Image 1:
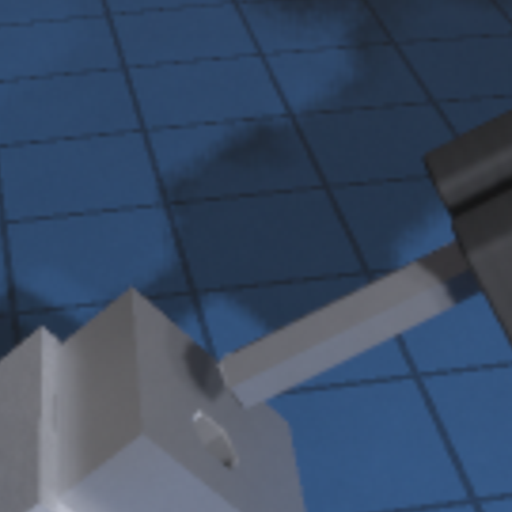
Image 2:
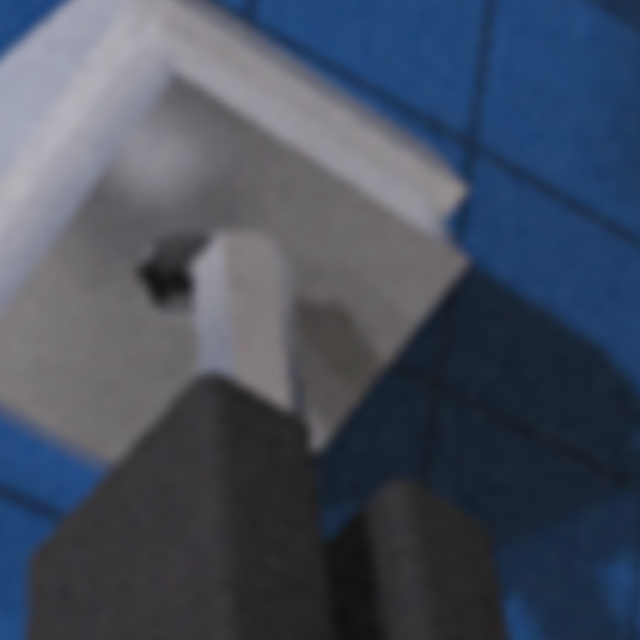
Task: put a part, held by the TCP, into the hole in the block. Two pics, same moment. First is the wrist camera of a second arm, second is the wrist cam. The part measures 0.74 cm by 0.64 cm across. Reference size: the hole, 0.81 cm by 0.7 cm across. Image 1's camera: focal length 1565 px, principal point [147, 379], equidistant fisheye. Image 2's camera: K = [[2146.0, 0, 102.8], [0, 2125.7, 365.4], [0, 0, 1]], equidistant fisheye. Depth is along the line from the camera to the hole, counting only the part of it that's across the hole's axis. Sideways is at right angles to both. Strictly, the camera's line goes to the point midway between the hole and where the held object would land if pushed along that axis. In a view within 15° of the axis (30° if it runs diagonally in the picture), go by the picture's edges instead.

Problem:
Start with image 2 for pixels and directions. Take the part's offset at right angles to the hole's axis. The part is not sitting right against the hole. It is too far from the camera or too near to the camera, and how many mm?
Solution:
Too near to the camera, by 2.3 mm.
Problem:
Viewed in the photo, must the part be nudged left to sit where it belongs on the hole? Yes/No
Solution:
Yes
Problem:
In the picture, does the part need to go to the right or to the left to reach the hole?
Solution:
It needs to go to the left.
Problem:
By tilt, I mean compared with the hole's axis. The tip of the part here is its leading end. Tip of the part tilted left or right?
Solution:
Right
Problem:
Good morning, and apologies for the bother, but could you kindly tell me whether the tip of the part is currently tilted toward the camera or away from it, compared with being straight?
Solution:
Toward
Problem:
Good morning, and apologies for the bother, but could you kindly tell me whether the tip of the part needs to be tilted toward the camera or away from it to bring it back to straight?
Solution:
Away
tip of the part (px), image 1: [231, 384]
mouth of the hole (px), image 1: [215, 440]
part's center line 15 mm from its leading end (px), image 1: [346, 326]
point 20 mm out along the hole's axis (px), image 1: [345, 342]
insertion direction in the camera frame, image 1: [-0.73, 0.57, 0.38]
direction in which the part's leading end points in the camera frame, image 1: [-0.86, 0.44, 0.26]
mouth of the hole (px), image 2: [187, 275]
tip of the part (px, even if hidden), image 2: [240, 264]
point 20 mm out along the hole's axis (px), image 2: [232, 387]
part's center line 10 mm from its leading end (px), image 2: [248, 342]
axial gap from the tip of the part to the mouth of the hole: 6.7 mm
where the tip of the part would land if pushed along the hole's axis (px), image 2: [225, 231]
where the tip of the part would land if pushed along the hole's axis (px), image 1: [188, 416]
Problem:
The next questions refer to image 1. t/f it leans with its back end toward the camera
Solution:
false
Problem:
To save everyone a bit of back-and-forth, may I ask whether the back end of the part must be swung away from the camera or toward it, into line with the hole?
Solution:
Toward
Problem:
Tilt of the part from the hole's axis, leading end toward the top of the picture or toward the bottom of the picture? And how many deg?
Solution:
10° up
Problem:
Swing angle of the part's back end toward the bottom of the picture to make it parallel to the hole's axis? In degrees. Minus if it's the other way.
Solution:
-10
